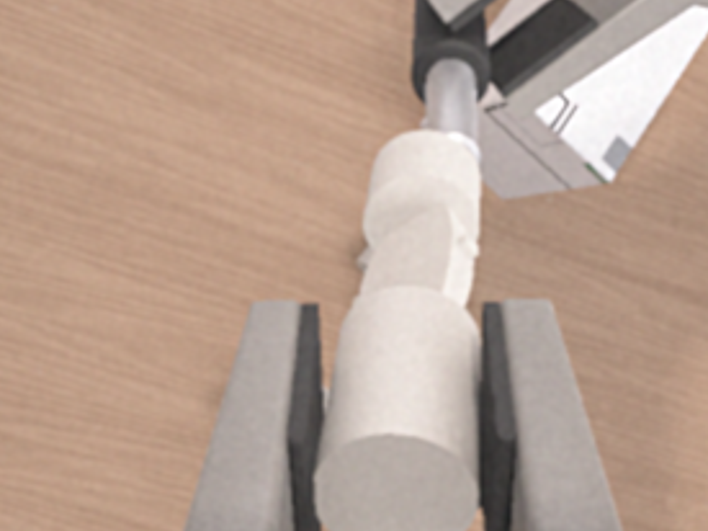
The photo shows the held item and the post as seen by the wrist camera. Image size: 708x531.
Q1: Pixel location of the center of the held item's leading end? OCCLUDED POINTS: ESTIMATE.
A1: (425, 177)

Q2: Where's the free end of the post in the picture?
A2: (452, 160)

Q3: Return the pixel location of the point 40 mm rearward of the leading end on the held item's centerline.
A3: (401, 424)

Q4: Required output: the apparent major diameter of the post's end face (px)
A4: 45 px

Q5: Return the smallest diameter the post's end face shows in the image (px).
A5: 39 px

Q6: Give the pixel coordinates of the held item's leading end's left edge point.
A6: (371, 176)

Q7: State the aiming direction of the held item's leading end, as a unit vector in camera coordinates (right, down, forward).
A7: [0.05, -0.50, 0.87]

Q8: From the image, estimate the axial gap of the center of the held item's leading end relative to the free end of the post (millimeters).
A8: 5.9 mm

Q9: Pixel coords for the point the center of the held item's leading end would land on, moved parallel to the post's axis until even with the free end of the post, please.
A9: (426, 152)

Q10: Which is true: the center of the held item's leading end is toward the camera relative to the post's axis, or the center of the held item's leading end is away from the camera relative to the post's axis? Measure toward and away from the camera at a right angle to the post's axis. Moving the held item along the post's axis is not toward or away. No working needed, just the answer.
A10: toward

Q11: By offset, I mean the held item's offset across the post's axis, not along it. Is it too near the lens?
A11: Yes

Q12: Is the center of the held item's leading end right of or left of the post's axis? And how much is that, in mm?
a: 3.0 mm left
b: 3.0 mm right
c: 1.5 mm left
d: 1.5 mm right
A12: a

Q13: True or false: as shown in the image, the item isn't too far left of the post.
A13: False
